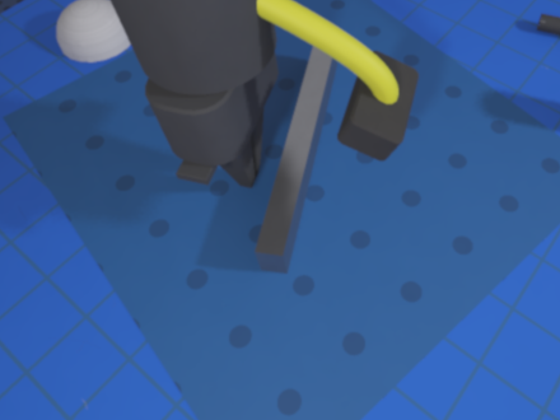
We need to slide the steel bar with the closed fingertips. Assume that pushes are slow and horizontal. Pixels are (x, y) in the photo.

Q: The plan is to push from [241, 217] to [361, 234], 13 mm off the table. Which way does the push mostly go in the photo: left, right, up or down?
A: right

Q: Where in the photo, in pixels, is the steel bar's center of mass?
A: [302, 143]

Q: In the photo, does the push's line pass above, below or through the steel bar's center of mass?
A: Below it

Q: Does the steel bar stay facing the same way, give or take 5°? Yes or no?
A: No
